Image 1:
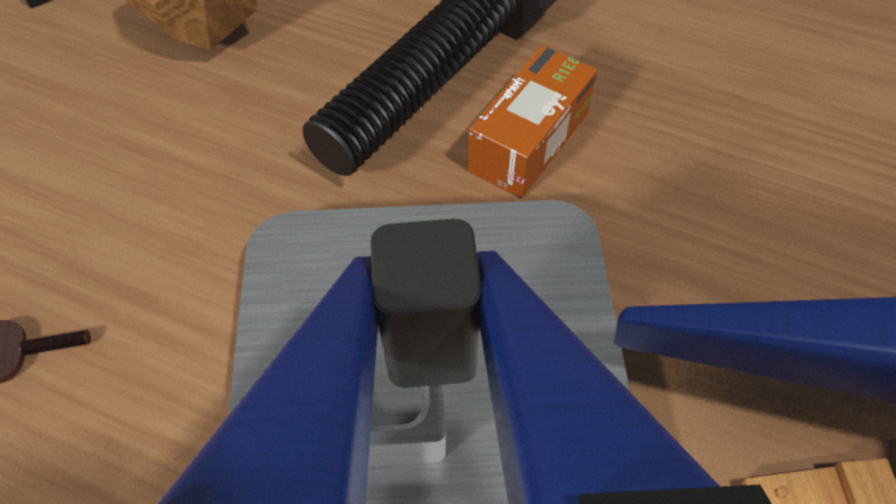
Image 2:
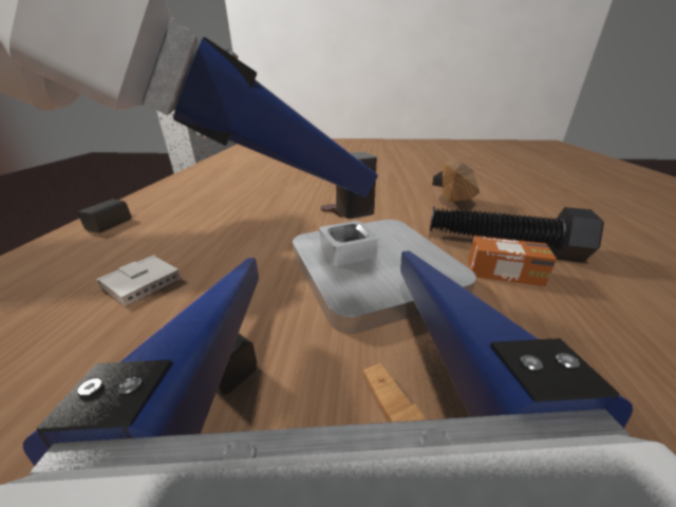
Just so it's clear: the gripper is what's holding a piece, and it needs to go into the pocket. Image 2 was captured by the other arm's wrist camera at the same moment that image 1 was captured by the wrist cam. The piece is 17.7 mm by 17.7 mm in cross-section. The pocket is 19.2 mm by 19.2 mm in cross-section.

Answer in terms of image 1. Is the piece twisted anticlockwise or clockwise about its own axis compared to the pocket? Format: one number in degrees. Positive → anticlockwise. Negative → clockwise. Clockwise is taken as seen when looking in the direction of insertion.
2

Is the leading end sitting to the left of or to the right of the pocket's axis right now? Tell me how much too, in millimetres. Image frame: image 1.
12.2 mm right

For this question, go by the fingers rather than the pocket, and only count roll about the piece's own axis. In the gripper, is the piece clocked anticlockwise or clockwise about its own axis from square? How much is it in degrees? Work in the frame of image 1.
2° anticlockwise

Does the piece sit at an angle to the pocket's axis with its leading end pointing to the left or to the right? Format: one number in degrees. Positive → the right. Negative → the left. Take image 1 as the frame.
1

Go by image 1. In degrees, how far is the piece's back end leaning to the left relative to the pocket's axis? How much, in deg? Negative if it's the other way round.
1

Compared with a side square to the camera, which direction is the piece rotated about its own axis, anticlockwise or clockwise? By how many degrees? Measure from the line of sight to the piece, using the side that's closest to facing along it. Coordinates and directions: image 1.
0°

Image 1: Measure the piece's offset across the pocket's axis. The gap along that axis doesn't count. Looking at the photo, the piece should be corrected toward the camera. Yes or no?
No
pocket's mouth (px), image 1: [376, 380]
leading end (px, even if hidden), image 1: [431, 345]
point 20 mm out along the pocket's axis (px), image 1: [368, 339]
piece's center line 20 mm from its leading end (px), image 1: [427, 294]
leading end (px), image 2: [354, 212]
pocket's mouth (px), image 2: [347, 232]
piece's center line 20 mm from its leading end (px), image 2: [355, 176]
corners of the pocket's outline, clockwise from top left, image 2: [328, 229], [355, 224], [368, 236], [339, 242]
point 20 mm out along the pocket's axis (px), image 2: [348, 202]
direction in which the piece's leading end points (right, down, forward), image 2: [0.02, 0.87, 0.48]
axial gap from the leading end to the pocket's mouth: 18.4 mm
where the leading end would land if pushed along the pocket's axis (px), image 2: [354, 241]
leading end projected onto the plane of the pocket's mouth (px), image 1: [432, 382]
